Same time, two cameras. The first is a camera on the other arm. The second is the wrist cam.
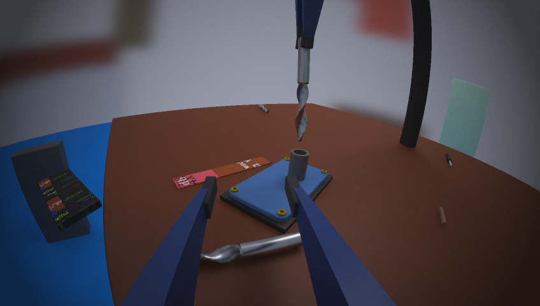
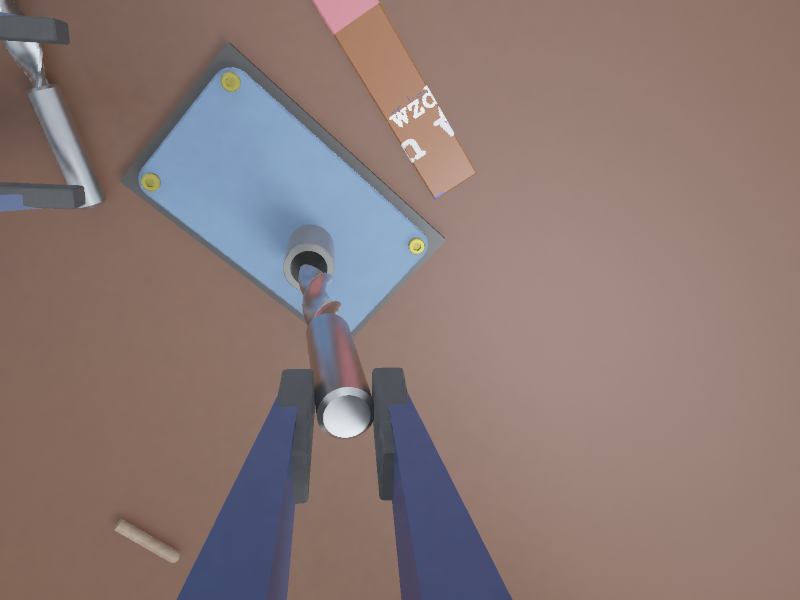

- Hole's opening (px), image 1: (300, 152)
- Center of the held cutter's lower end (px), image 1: (299, 140)
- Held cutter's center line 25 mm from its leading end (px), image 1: (301, 114)
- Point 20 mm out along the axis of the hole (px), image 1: (303, 132)
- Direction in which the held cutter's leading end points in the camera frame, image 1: [-0.03, 0.95, 0.30]
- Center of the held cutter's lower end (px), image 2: (314, 275)
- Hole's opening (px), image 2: (308, 268)
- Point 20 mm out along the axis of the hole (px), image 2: (306, 287)
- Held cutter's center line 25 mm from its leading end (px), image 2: (319, 298)
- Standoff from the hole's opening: 11 mm
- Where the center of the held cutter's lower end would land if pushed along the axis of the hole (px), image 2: (315, 265)
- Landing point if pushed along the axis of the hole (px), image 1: (298, 151)
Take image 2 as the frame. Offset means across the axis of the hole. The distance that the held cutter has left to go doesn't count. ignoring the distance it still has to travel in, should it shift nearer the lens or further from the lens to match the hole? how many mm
further from the lens, 2 mm
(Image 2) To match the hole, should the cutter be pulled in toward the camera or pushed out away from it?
Pushed out
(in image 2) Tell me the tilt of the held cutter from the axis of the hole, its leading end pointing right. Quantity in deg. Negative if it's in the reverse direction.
-5
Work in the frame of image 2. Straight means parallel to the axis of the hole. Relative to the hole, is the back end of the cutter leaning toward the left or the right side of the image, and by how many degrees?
Toward the right side, 5 degrees
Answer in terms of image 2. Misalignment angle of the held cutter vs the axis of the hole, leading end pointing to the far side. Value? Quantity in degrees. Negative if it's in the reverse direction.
3
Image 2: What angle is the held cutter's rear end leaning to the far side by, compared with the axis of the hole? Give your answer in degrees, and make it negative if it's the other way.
-3
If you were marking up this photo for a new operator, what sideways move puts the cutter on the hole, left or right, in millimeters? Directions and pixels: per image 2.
Left, 2 mm
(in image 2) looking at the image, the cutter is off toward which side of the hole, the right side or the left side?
the right side
